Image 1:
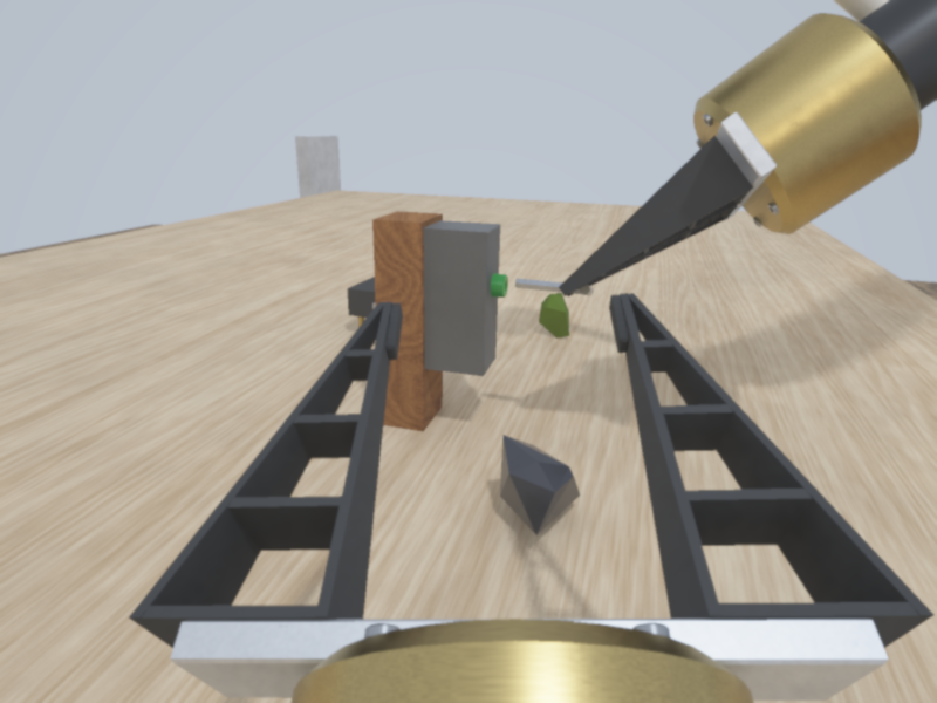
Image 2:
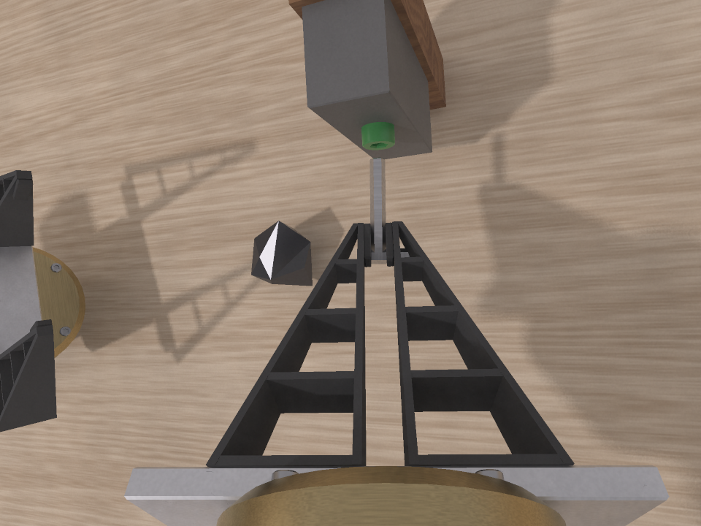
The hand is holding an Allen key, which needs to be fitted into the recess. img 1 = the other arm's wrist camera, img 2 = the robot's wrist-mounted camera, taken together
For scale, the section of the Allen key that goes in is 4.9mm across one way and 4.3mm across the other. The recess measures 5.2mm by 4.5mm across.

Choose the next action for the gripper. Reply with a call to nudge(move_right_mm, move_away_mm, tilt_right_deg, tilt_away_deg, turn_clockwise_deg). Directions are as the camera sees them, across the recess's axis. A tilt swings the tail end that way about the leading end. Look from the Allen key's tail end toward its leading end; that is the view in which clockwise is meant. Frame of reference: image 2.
nudge(0.7, 1.8, 3, -1, -16)
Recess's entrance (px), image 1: (506, 286)
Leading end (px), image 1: (516, 283)
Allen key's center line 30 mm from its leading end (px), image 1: (582, 289)
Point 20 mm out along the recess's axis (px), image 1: (549, 290)
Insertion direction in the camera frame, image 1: [-0.96, -0.11, 0.25]
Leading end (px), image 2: (377, 159)
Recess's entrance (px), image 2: (378, 145)
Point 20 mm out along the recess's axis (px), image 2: (382, 206)
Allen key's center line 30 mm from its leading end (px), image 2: (378, 252)
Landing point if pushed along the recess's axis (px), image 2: (376, 144)
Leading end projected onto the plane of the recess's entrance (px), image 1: (506, 282)
